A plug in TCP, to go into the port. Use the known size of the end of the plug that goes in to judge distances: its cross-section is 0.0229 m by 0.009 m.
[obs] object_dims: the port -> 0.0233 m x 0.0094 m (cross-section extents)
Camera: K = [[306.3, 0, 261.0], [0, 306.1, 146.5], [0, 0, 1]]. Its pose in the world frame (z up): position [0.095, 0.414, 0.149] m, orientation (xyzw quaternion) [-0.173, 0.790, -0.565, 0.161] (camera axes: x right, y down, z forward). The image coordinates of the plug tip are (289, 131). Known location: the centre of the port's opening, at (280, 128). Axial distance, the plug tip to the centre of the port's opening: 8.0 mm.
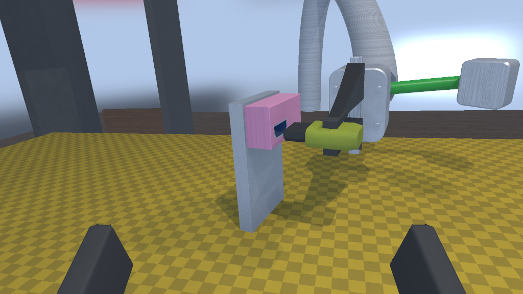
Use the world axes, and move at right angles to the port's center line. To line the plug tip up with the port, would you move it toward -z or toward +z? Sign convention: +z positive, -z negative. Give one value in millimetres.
1.2
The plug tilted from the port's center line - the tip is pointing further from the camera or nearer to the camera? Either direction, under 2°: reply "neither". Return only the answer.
neither
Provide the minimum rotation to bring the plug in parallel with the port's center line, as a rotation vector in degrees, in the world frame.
[0, 0, 0]
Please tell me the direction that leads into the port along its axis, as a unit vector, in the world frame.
[1.00, 0.00, 0.00]
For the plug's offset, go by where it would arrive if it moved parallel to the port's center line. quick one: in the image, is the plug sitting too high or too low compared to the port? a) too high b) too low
b
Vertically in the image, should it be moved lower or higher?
Higher
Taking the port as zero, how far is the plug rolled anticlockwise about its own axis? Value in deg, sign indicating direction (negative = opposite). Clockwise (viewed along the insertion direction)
3.0
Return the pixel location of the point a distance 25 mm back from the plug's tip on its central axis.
(320, 134)
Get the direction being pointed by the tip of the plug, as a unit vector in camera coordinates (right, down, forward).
[-0.89, -0.09, 0.45]
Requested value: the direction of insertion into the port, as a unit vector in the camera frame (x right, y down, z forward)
[-0.89, -0.09, 0.45]
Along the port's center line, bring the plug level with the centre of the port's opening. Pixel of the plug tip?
(279, 131)
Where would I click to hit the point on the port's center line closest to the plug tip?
(290, 129)
